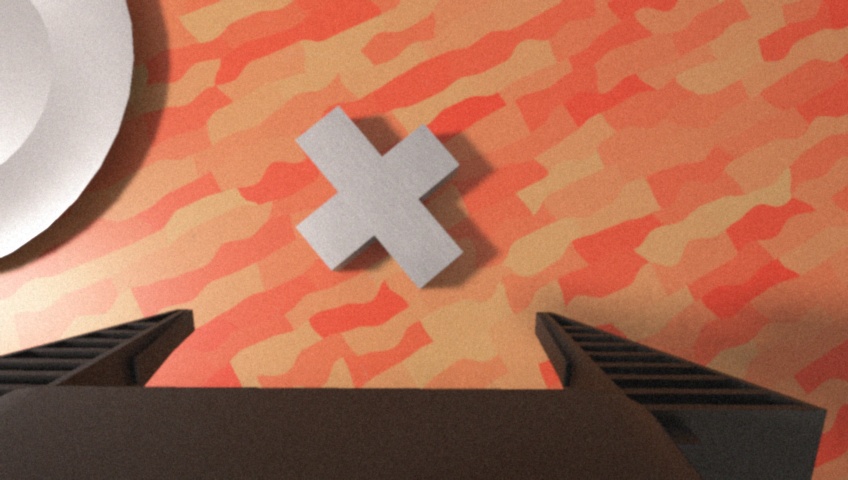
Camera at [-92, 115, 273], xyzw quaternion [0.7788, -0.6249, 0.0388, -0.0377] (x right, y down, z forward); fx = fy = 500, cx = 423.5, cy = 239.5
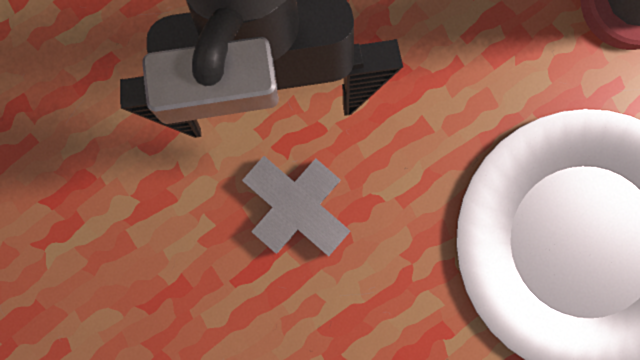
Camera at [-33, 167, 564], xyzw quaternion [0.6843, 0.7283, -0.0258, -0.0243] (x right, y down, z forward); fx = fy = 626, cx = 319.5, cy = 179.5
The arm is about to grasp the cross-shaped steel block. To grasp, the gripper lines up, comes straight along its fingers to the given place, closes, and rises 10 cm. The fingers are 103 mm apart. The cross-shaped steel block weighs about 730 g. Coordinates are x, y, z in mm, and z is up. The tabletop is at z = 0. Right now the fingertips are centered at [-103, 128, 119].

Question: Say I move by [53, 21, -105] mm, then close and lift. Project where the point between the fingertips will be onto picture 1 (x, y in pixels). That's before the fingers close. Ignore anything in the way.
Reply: [369, 200]

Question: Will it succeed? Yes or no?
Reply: Yes
